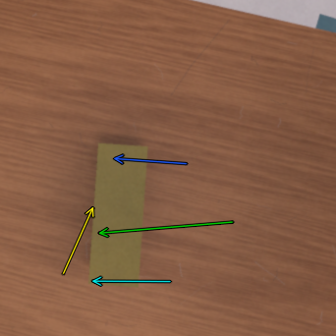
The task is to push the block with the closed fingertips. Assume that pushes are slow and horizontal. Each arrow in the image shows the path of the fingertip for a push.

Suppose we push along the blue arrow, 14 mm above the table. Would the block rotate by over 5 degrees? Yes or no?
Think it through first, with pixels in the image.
The push goes from (186, 163) to (114, 158).
In the image, it goes mostly left.
The center of mass is at (116, 211).
The push's line passes above the center of mass.
Pushing left, above the center of mass, turns it counterclockwise.
Answer: Yes
